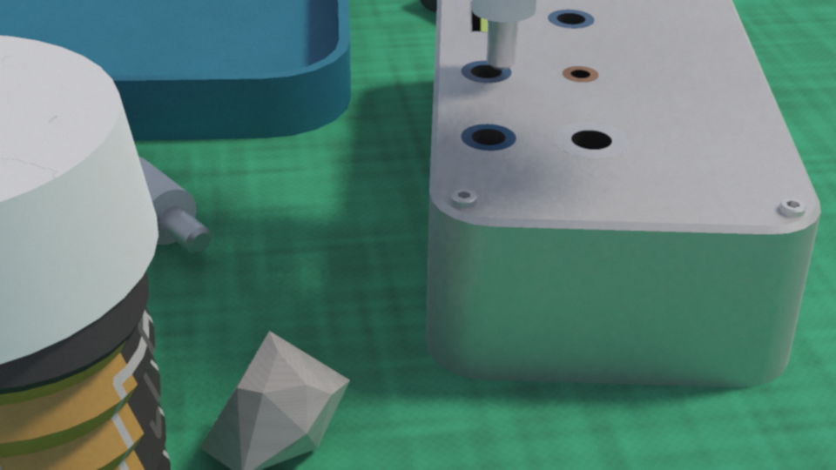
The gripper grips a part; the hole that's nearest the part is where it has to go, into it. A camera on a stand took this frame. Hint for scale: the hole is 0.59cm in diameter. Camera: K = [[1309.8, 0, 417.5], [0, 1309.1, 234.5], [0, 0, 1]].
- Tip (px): [501, 64]
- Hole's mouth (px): [486, 71]
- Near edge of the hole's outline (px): [485, 78]
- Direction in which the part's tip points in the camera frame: [-0.01, 0.84, 0.54]
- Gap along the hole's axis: 2.2 mm
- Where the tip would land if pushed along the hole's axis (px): [500, 75]
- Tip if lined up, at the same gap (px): [486, 61]
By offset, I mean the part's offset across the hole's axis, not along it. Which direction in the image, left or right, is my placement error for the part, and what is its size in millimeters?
Right, 2.6 mm
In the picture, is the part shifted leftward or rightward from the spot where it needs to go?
It's shifted rightward.
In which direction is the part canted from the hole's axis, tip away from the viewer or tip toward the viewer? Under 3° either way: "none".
none
